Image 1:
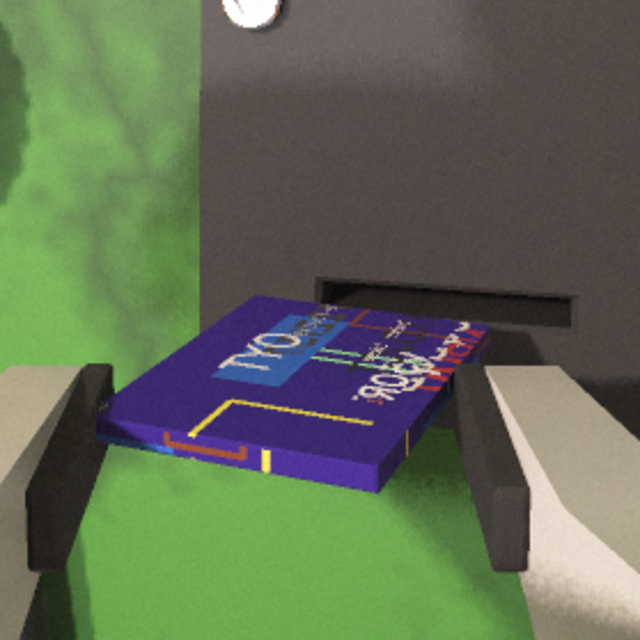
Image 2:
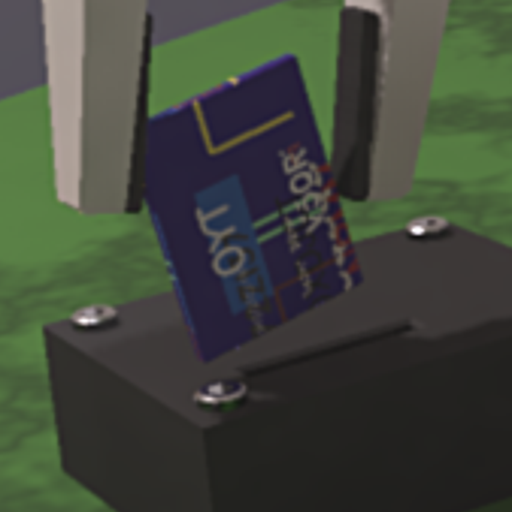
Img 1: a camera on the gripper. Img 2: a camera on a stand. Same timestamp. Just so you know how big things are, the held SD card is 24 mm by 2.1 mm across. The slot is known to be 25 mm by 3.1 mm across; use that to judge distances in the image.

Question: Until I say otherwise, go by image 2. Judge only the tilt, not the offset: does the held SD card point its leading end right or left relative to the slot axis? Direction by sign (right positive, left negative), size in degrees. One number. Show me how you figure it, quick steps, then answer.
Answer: Leading end at (281, 321)
30 mm back along its center line: (214, 106)
If it were straight, that would be at (256, 91)
The difference has a component of 42.3 px left
At about 8.22 px/mm, that's 42.3 / 8.22 = 5.1 mm
Its back end leans asin(5.1 / 30) = 10° that way, so its leading end points right
Answer: +10
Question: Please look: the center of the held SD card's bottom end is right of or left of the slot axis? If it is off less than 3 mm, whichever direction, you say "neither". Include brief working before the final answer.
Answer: Leading end at (281, 321), slot at (332, 346)
Gap along the axis ≈ 5.3 mm
Pushed straight in, it lands at (286, 360)
Its miss has a component of 47.2 px left
Scale that way ≈ 7.91 px/mm
Offset = 47.2 / 7.91 = 6.0 mm
Answer: left
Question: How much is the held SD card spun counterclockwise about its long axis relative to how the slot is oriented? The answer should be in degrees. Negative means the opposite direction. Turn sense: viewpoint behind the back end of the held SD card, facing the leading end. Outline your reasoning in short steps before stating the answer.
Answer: Across its leading end, its midline runs from (201, 362) to (360, 280)
Matched to the slot, that would run from (200, 362) to (360, 280)
So it's rolled about 1° counterclockwise
Answer: +1
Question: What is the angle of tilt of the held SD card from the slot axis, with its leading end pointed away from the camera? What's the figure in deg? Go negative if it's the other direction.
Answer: +6
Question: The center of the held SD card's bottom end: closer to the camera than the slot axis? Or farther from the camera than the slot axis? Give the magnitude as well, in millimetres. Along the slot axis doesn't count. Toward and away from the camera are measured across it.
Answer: closer, 3.2 mm
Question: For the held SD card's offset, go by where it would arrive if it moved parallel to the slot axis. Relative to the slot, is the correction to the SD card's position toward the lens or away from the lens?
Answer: Away from the lens
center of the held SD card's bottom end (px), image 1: (369, 319)
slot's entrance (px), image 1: (443, 306)
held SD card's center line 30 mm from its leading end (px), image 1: (235, 442)
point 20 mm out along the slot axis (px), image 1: (423, 380)
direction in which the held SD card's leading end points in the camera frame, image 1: [0.38, -0.15, 0.91]
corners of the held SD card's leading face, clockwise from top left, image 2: (197, 360), (355, 278), (364, 282), (205, 364)
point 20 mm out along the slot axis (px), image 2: (316, 197)
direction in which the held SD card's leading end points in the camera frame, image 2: [0.28, 0.90, 0.34]
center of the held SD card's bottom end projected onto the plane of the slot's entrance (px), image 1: (376, 302)
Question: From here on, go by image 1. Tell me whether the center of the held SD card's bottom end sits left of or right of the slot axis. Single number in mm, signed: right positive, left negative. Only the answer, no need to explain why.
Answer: -6.4
